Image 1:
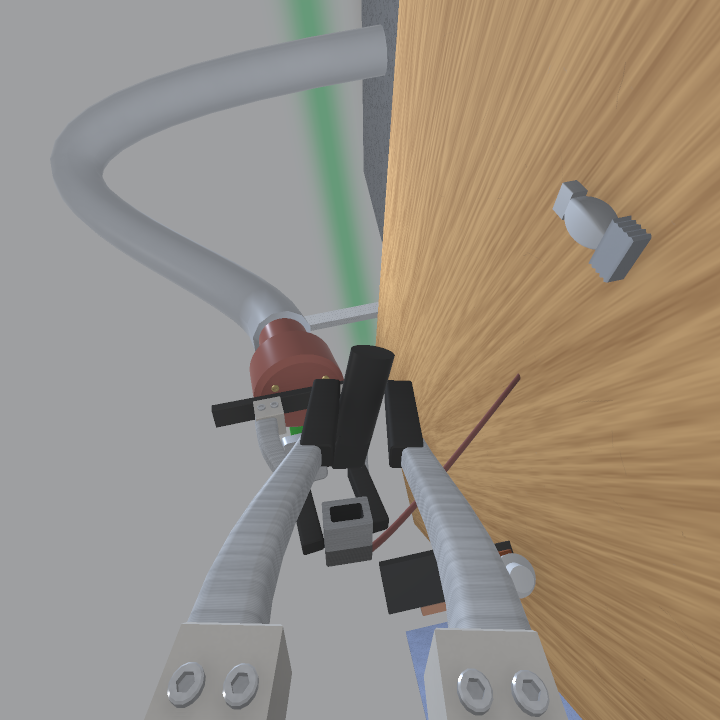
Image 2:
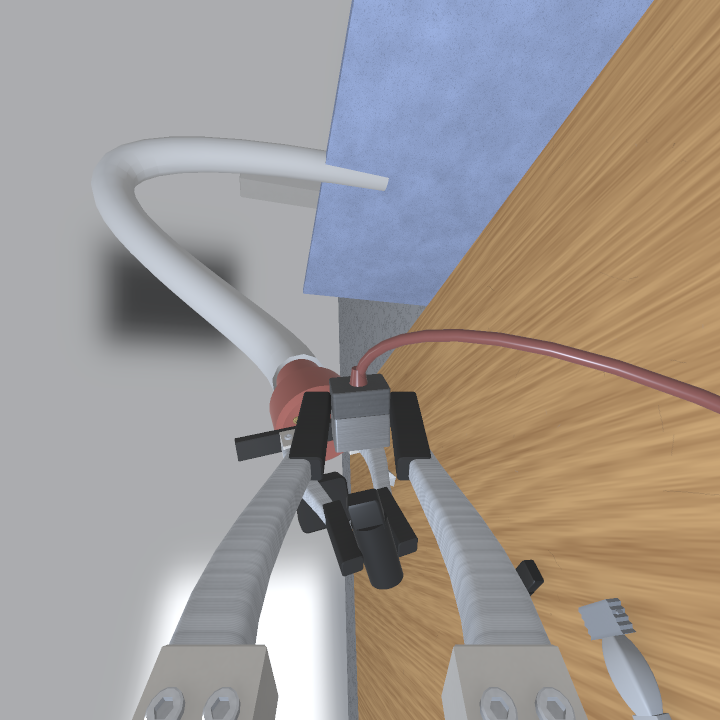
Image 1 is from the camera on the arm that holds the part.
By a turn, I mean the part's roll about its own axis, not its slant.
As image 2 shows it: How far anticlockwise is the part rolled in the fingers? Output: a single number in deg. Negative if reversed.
-18
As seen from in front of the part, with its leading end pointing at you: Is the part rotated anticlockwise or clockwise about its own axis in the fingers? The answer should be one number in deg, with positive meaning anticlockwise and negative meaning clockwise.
-18
